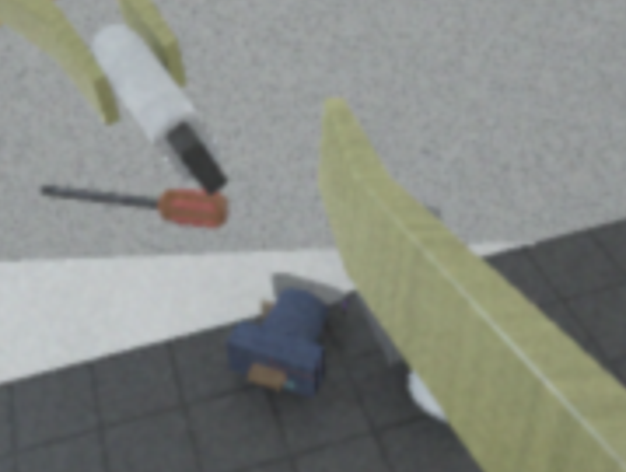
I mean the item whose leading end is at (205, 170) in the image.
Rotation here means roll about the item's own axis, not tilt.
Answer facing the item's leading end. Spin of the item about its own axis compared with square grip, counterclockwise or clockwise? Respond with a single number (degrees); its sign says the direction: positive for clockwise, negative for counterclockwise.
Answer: -13

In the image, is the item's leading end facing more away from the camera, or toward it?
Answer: toward

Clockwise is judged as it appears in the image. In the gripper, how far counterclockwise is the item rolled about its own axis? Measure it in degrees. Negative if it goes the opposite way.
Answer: 13

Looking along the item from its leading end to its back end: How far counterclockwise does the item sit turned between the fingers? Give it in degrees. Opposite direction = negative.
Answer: 13

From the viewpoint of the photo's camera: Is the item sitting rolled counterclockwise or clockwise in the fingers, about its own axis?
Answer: counterclockwise
